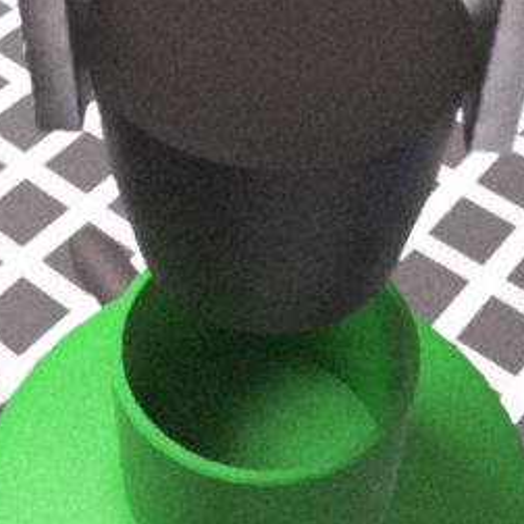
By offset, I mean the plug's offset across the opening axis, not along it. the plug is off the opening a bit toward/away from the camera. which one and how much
away, 1.5 mm
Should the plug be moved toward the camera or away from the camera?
toward the camera
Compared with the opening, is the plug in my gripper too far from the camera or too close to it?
It's too far from the camera.
